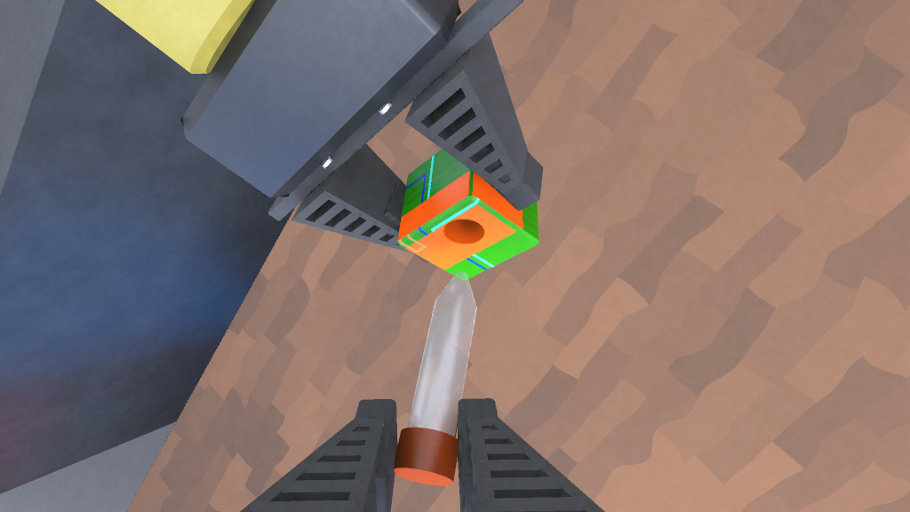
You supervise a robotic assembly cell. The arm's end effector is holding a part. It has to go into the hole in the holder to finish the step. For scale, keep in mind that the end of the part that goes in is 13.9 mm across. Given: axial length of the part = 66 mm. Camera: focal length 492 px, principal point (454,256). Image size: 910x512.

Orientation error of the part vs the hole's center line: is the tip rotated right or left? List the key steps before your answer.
Tip at (462,274)
50 mm back along its center line: (433,418)
If it were straight, that would be at (453,422)
The difference has a component of 19.3 px left
At about 3.5 px/mm, that's 19.3 / 3.5 = 5.5 mm
Its back end leans asin(5.5 / 50) = 6° that way, so its tip points right
=> Right
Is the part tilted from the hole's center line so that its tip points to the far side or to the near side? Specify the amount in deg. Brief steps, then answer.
Tip at (462,274)
50 mm back along its center line: (433,418)
If it were straight, that would be at (453,422)
The difference has a component of 1.2 px to the near side
At about 1.0 px/mm, that's 1.2 / 1.0 = 1.2 mm
Its back end leans asin(1.2 / 50) = 1° that way, so its tip points to the far side
=> Far side, 1°
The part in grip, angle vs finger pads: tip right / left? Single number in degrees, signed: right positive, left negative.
11
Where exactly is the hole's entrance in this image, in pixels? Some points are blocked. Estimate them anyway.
(463,231)
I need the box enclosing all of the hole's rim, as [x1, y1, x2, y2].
[443, 219, 484, 244]
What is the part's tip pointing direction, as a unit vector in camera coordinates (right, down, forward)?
[0.17, -0.80, 0.58]
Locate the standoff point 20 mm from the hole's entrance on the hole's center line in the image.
(461,279)
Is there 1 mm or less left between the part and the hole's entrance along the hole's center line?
No
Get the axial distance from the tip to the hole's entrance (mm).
16.4 mm
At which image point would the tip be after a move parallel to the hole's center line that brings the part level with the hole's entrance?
(464,235)
